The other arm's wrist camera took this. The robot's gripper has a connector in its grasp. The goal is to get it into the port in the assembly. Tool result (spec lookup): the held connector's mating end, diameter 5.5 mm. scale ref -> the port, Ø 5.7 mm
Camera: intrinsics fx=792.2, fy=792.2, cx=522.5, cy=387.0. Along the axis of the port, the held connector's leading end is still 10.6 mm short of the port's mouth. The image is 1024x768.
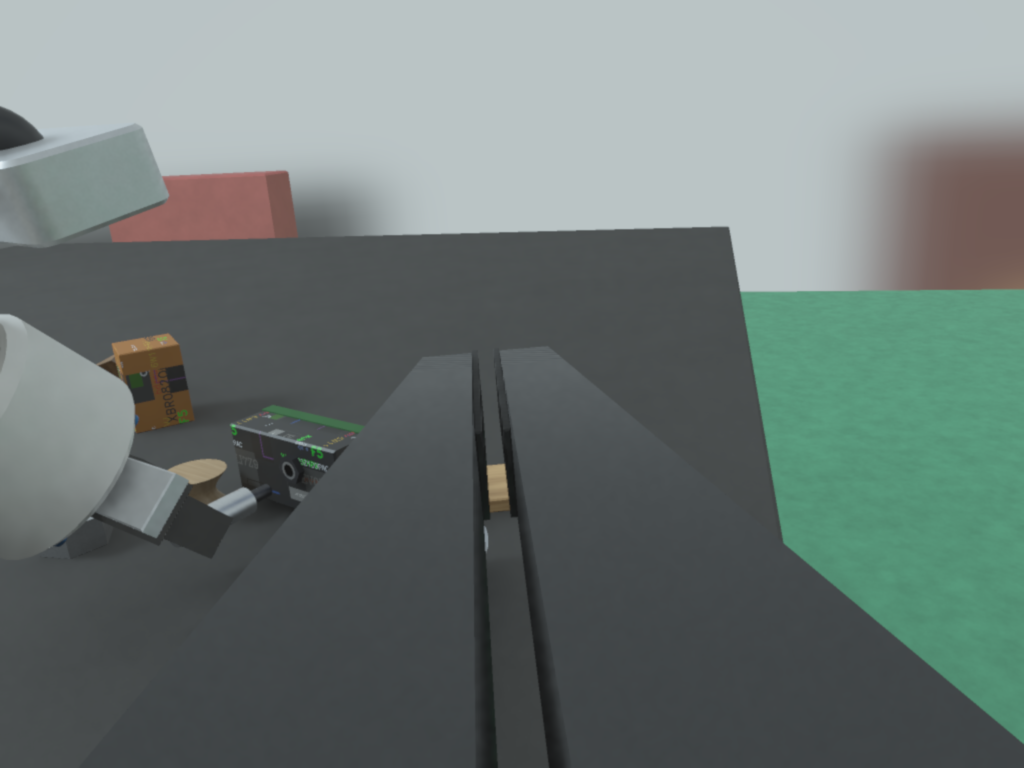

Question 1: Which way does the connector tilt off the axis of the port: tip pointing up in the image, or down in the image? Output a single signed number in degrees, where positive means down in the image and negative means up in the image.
-1
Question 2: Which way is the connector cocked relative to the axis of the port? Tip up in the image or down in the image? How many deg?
up, 1°
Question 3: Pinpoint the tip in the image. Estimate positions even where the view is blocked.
(268, 489)
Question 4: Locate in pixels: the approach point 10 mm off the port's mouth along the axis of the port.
(269, 479)
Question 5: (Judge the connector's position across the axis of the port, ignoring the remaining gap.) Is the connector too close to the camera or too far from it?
Too far
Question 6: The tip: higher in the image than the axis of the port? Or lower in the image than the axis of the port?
lower
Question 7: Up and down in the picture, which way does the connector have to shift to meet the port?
Up
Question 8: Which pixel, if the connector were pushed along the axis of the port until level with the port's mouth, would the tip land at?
(289, 479)
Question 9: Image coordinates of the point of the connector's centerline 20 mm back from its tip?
(228, 510)
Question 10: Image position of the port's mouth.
(288, 470)
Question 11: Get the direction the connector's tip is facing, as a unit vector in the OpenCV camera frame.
[0.53, -0.30, 0.80]
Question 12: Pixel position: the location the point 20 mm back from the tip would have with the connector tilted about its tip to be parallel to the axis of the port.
(227, 509)
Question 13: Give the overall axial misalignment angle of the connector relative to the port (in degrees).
3°
